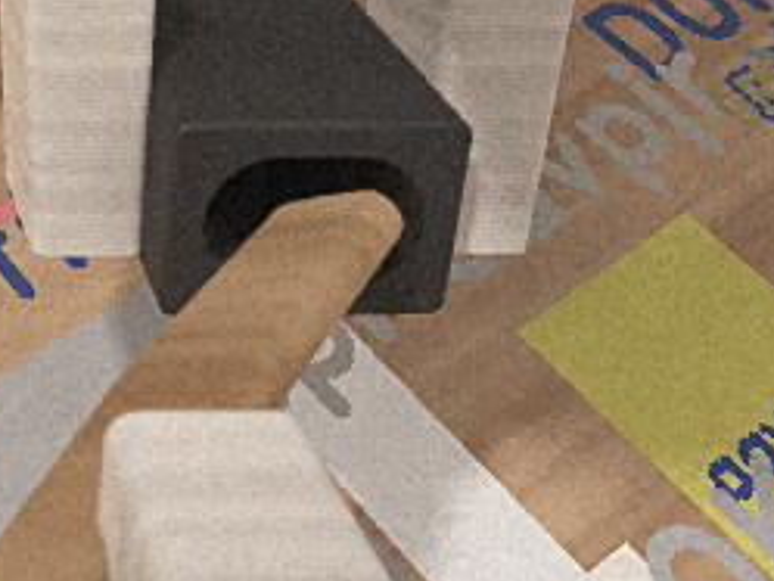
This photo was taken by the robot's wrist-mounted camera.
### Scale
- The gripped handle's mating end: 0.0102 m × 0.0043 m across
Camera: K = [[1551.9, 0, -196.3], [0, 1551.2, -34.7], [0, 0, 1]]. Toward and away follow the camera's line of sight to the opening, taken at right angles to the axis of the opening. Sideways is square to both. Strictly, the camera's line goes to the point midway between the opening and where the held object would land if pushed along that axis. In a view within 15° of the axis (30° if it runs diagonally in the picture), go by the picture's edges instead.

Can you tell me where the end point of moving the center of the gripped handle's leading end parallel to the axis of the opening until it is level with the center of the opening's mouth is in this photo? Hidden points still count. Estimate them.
(340, 198)

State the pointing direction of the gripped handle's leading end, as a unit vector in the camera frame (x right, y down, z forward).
[0.55, -0.19, 0.82]

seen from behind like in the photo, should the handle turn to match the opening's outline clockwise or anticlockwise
clockwise

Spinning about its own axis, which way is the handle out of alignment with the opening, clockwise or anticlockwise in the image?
It's out anticlockwise.

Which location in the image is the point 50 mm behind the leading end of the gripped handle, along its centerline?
(101, 508)

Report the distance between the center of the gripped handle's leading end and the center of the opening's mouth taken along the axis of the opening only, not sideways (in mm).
1.7 mm

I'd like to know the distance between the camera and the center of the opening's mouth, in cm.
13.3 cm

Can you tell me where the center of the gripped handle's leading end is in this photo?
(348, 208)

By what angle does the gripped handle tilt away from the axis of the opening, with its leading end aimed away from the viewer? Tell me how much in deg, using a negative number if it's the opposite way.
26

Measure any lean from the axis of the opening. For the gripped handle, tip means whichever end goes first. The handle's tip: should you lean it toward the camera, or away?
toward

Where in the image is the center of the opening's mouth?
(313, 223)

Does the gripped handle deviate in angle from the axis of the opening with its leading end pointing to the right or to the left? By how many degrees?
right, 23°

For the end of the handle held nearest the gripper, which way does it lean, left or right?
left

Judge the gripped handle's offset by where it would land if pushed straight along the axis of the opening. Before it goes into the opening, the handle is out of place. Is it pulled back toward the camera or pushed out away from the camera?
Pulled back
